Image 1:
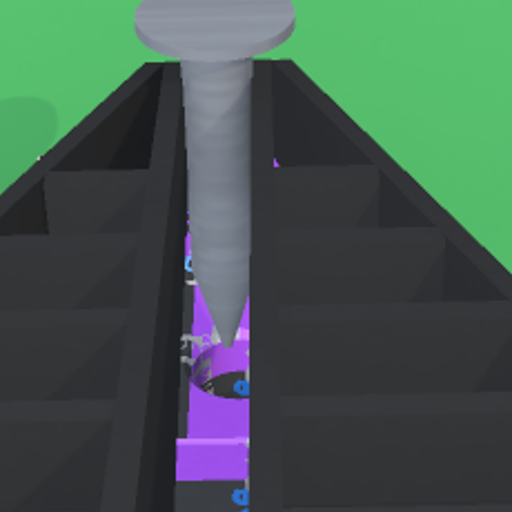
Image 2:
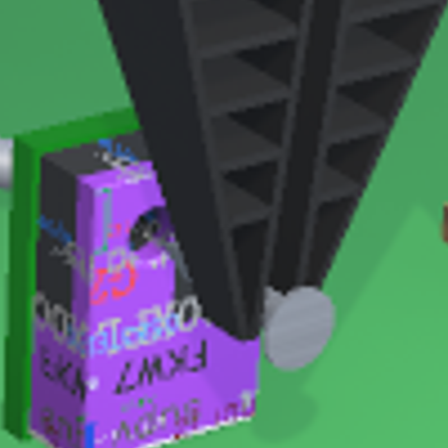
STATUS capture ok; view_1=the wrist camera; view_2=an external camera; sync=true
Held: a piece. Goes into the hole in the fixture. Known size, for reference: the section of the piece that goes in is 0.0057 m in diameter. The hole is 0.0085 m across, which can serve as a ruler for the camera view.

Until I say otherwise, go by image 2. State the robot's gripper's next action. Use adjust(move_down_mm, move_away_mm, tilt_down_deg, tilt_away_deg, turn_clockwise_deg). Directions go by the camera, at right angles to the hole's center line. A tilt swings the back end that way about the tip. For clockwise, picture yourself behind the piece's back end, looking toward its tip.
adjust(-0.1, -1.4, 0, 0, 0)
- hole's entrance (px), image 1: (240, 362)
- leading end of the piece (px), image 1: (227, 345)
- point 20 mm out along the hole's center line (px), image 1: (233, 169)
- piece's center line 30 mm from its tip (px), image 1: (215, 41)
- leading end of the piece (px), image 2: (164, 243)
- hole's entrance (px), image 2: (153, 236)
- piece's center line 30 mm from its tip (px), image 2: (289, 323)
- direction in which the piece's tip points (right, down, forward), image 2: [-0.63, -0.44, 0.64]
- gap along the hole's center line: 1.2 mm
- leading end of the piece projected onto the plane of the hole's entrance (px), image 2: (159, 240)
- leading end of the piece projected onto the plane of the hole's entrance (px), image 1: (228, 356)
